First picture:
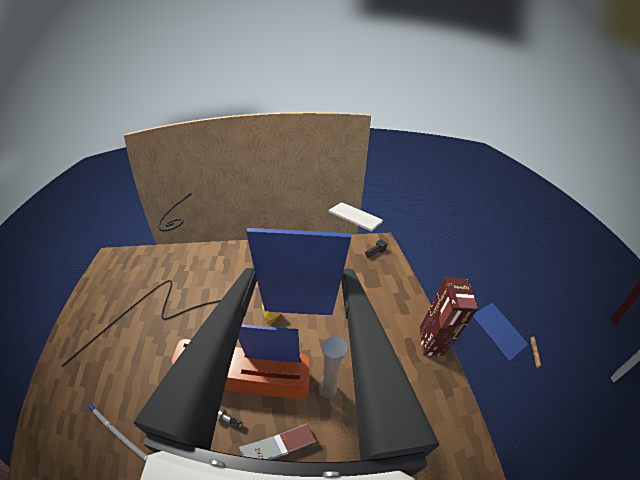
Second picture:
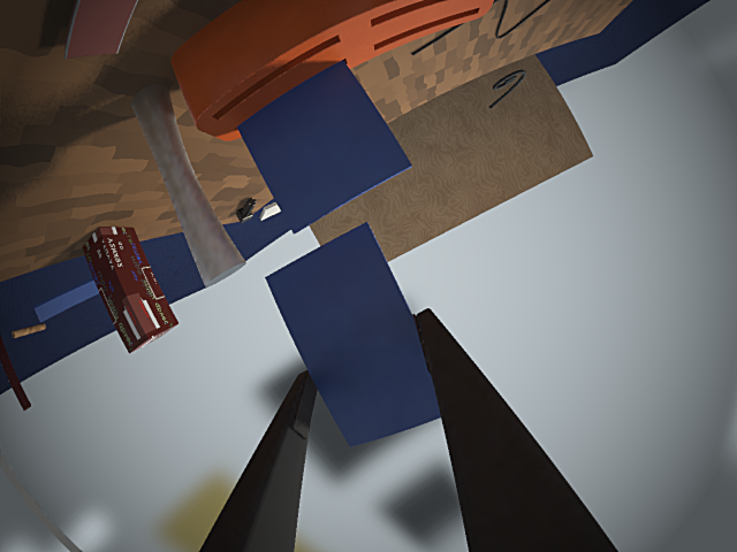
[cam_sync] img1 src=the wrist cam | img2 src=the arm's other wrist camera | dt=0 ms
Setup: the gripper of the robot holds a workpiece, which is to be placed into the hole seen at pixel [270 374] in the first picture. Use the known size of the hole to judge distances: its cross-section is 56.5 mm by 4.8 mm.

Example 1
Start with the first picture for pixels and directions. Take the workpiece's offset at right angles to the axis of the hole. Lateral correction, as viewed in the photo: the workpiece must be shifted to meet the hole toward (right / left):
Left
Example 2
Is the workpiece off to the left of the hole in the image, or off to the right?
It's off to the right.
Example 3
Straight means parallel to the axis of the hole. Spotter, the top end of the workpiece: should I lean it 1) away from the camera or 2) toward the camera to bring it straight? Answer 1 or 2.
1
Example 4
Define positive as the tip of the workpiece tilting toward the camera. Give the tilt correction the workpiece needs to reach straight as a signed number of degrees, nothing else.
11
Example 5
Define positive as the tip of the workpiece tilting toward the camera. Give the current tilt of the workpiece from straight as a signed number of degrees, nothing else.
-11
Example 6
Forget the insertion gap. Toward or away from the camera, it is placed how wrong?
Too far away from the camera
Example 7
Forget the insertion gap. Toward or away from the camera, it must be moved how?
Toward the camera
